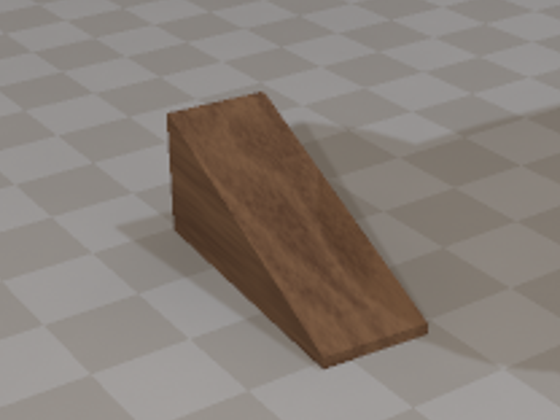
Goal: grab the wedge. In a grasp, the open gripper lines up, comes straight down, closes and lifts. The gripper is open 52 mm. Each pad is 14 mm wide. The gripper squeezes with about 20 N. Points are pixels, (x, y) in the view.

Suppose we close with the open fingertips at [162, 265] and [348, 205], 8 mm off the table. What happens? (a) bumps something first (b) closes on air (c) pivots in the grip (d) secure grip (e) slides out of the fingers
d
